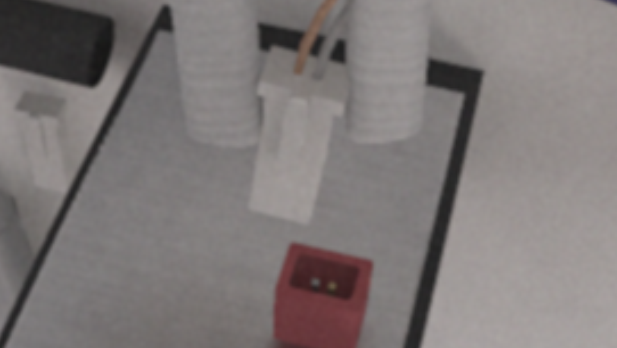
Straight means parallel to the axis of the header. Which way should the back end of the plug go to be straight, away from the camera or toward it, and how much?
Away from the camera, 3 degrees.

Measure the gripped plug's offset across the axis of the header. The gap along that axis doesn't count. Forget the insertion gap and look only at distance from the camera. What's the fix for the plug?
Move it toward the camera.

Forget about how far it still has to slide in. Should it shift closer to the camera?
Yes

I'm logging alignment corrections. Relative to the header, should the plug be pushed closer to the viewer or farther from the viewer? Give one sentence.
It should be pushed closer to the viewer.

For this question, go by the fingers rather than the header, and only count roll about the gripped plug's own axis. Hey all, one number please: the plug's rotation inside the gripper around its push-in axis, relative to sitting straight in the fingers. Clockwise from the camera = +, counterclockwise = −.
15°

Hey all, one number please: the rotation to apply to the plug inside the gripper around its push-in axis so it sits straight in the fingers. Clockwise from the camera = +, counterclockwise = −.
-15°

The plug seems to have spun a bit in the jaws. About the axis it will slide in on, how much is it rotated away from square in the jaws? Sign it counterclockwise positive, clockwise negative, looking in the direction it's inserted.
-15°

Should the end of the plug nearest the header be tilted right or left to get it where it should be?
right

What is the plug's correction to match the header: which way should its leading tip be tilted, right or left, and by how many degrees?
Right, 5 degrees

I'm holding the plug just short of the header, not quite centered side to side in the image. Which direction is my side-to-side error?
Leftward.

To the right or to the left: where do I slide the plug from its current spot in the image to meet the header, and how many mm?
To the right, 5.4 mm

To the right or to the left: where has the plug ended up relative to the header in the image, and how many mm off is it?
To the left, 5.4 mm
